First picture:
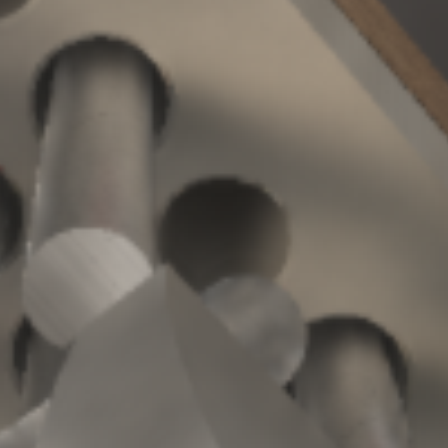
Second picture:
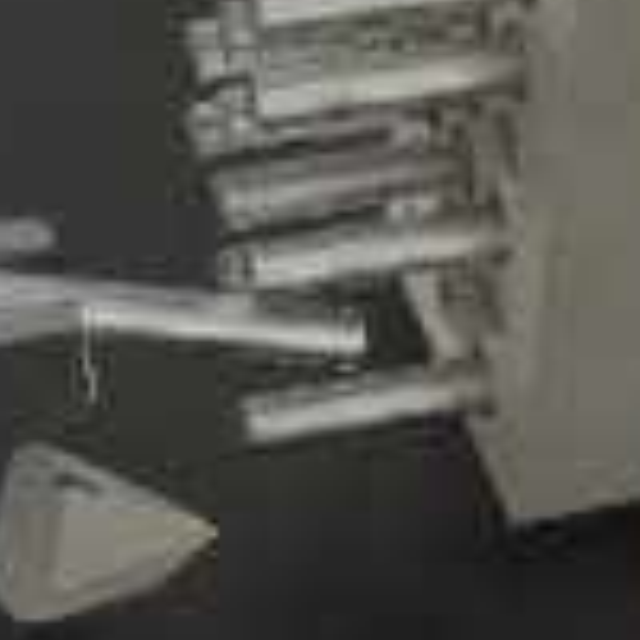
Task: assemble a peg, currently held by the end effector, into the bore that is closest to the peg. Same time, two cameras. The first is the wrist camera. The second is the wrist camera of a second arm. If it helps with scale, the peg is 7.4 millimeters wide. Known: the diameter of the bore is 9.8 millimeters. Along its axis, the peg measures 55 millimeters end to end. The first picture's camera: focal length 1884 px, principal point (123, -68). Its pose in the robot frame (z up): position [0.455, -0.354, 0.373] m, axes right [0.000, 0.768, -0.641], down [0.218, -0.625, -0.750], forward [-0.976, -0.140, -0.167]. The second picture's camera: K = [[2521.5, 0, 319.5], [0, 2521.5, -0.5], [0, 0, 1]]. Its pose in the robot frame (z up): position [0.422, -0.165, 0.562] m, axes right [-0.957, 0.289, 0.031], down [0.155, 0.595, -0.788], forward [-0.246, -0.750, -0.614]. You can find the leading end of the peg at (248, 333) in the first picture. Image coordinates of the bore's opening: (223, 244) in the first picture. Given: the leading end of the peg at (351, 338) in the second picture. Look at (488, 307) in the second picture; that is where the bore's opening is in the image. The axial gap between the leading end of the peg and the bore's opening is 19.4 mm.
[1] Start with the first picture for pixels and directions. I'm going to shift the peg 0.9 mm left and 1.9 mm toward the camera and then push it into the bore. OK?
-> Not yet. That move goes the wrong way. Swing the peg's back end 12.0° right and 16.9° away from the camera, pivoting on its tip. Shift the peg 0.9 mm left and 1.9 mm away from the camera. Then push it straight in.
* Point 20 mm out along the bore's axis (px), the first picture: (237, 368)
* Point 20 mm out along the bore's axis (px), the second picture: (342, 335)
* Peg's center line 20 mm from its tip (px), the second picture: (208, 322)
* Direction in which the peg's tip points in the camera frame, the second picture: [0.89, 0.15, 0.42]
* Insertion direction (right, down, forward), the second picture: [0.96, -0.15, 0.24]
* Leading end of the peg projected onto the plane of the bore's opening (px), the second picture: (493, 311)
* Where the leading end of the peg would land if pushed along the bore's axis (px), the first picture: (233, 218)

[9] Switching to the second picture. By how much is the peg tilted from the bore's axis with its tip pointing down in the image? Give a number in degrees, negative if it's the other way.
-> 14.7
